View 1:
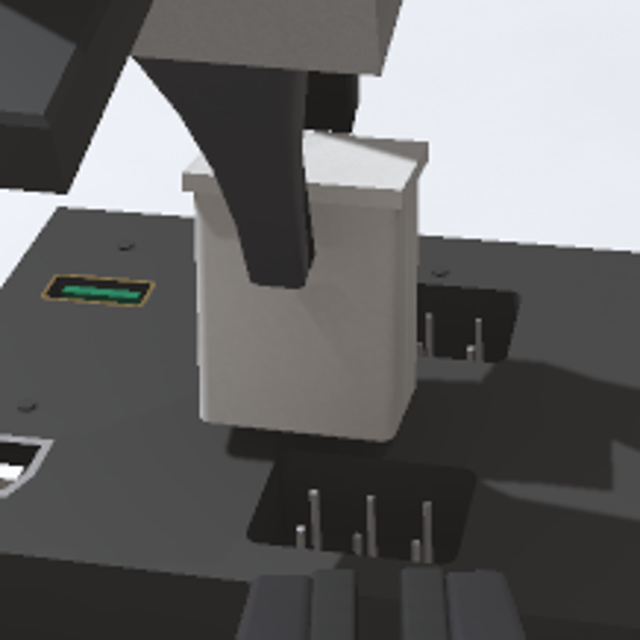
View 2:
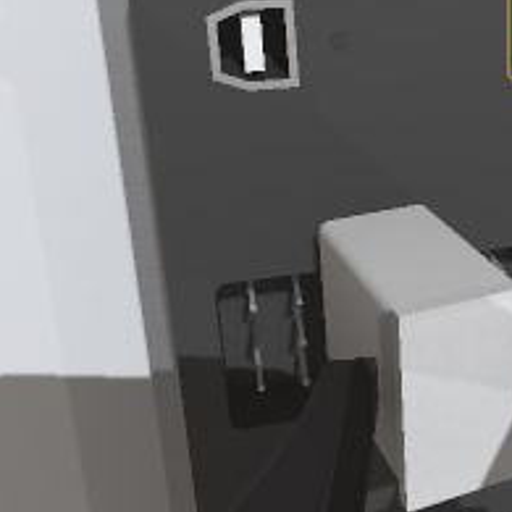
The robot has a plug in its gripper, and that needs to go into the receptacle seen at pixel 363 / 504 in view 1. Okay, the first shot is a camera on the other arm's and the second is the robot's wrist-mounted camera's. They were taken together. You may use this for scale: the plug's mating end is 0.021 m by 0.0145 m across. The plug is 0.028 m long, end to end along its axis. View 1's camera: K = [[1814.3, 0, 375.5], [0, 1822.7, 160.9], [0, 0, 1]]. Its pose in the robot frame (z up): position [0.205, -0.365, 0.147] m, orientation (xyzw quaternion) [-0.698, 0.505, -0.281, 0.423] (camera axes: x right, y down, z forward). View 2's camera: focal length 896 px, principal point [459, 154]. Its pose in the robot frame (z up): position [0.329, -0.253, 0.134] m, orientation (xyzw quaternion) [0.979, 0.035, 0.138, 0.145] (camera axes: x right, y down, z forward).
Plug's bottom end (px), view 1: [310, 402]
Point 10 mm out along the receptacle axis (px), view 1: [359, 425]
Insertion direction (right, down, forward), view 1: [0.04, 0.87, 0.48]
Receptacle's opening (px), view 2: [281, 351]
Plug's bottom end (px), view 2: [377, 287]
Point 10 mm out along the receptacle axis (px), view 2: [287, 392]
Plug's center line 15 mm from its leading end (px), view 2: [422, 340]
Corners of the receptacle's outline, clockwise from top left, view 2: [213, 284], [333, 269], [343, 412], [230, 431]
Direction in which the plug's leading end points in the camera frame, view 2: [-0.42, -0.28, 0.86]
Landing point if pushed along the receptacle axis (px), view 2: [374, 279]
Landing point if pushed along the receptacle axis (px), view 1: [311, 421]

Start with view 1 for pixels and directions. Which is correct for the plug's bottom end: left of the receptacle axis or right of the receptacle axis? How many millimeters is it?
5.0 mm left

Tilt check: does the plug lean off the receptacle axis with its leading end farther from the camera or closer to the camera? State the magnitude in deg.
9.5° closer

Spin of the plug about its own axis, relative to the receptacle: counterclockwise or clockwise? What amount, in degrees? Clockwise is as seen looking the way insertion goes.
0.0°

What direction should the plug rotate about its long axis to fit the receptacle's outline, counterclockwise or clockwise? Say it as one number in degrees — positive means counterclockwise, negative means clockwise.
0.0

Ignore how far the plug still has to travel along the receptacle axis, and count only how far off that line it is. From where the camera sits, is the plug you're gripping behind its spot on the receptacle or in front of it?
Behind
